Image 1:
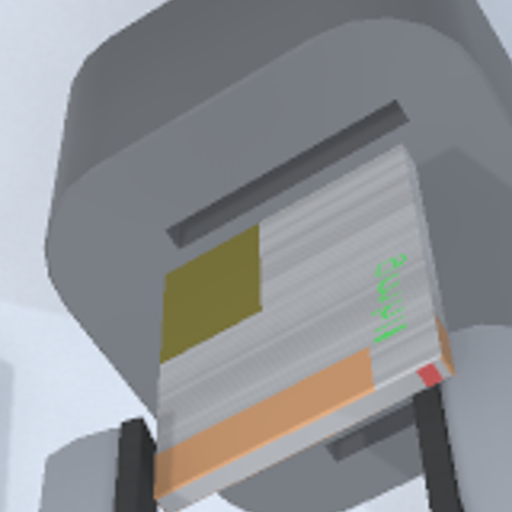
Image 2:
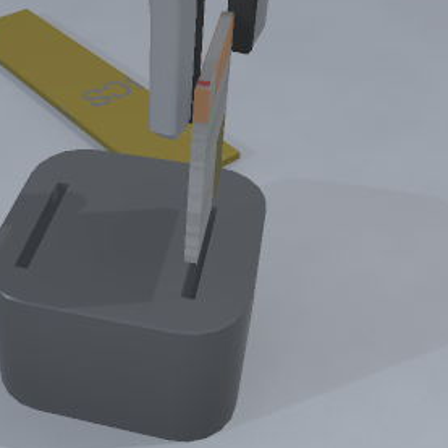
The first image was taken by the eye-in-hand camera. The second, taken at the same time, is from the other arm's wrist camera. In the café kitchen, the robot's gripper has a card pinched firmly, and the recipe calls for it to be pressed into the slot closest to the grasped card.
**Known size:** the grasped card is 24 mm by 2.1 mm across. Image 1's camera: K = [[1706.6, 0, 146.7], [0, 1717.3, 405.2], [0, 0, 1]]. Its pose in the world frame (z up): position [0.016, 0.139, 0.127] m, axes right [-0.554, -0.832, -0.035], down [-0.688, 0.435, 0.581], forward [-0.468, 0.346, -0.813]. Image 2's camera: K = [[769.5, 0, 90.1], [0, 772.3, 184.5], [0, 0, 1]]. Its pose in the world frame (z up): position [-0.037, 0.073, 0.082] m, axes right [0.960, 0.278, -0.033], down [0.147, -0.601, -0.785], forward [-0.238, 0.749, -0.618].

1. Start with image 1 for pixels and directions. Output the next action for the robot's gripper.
It's lined up and straight, so push it straight in.
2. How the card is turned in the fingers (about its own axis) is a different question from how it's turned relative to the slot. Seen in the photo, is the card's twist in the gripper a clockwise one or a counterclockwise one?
It's a counterclockwise twist.
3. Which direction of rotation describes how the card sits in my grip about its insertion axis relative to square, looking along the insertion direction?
Counterclockwise
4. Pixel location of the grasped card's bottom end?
(286, 218)
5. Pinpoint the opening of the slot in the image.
(284, 176)
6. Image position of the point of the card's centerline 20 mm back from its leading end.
(294, 346)
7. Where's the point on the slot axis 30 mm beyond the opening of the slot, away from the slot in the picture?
(296, 363)
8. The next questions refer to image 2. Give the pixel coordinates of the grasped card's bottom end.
(203, 215)
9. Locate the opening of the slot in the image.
(200, 249)
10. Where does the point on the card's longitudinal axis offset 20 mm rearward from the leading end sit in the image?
(210, 116)
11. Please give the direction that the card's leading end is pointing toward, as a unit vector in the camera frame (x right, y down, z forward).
[0.03, 0.79, 0.62]
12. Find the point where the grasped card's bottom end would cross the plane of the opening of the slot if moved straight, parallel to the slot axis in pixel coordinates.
(200, 249)
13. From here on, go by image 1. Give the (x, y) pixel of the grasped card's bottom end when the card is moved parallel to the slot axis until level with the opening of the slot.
(283, 176)
